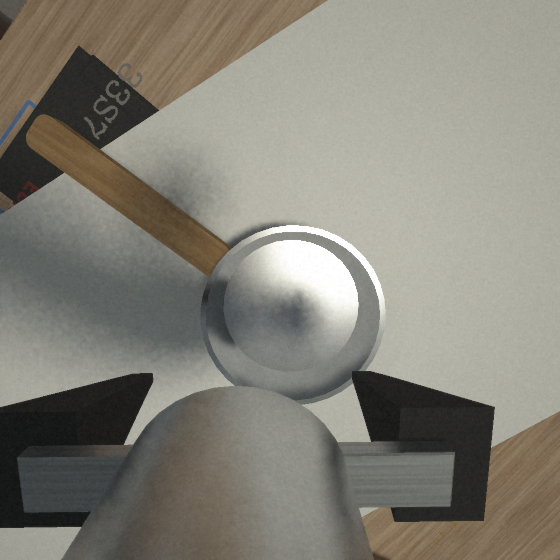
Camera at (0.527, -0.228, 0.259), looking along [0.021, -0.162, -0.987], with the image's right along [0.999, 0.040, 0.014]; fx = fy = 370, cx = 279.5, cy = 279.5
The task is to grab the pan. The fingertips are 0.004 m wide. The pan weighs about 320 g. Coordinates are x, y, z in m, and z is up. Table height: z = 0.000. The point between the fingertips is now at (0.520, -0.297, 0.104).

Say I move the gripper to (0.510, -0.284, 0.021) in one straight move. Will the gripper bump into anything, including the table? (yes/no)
no

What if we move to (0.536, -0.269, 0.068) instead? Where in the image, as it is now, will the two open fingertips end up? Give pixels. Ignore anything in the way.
(205, 299) and (372, 297)

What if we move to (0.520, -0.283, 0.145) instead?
(111, 389) and (381, 386)

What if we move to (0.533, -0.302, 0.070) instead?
(199, 360) and (363, 358)

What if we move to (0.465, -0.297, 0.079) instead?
(59, 353) and (234, 351)
